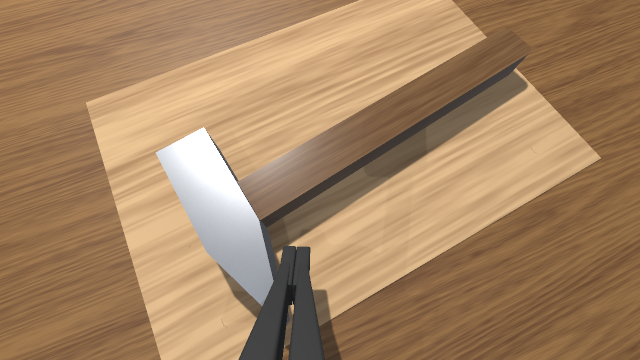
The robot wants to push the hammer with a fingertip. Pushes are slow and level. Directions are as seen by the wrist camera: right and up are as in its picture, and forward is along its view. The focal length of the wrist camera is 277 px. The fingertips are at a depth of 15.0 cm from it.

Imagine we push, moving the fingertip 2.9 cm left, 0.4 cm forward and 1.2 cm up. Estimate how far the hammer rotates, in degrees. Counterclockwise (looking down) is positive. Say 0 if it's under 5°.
-19
